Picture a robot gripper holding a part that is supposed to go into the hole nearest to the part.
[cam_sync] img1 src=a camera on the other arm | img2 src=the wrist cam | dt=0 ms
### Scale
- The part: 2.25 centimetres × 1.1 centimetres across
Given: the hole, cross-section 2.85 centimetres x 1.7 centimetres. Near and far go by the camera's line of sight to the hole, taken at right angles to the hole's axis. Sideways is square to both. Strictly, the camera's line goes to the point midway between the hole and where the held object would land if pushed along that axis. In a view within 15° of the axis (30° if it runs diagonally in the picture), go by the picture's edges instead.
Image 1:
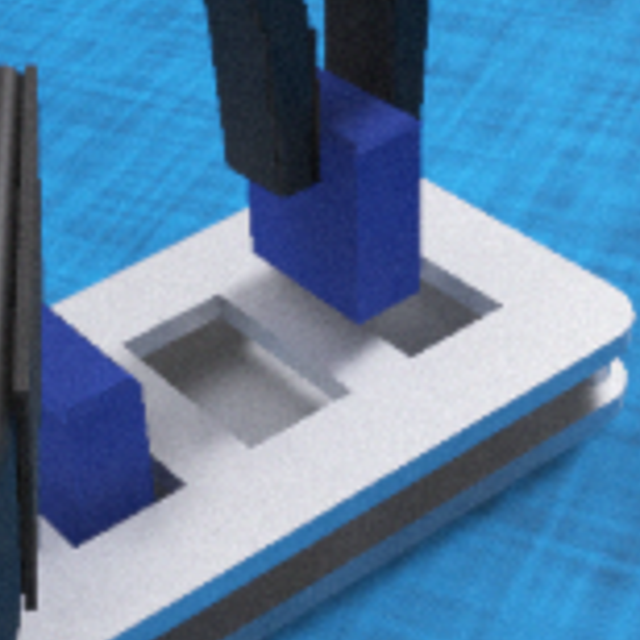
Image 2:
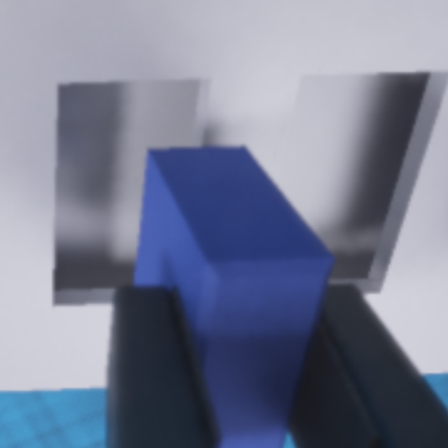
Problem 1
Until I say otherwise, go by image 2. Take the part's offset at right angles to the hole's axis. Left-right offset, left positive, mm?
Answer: -4.5 mm
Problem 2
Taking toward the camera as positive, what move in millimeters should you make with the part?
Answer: 5.8 mm
